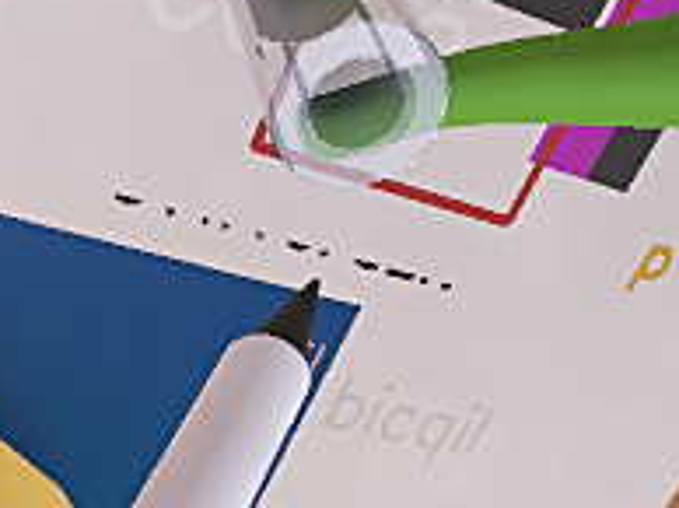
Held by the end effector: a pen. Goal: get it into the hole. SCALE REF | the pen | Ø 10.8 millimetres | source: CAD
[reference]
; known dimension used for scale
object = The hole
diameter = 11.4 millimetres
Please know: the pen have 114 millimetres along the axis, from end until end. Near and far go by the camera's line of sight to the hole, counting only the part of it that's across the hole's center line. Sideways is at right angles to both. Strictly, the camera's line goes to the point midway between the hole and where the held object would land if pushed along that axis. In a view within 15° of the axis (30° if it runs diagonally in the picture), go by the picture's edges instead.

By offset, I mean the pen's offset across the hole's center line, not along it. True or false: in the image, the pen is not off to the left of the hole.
False

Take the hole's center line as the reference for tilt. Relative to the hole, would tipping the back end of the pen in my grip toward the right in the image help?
Yes

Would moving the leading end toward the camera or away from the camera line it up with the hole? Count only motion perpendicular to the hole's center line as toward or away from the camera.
toward

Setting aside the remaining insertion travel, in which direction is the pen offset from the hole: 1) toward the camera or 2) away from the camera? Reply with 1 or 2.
2

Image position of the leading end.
[316, 281]

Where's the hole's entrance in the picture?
[358, 108]

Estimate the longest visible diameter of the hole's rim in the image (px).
102

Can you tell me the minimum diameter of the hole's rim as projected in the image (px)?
84

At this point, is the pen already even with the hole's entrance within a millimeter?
yes

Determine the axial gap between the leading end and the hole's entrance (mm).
0.4

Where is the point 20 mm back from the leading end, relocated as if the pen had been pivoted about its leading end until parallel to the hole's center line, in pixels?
[345, 372]

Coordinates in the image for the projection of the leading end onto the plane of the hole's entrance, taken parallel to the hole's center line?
[315, 279]
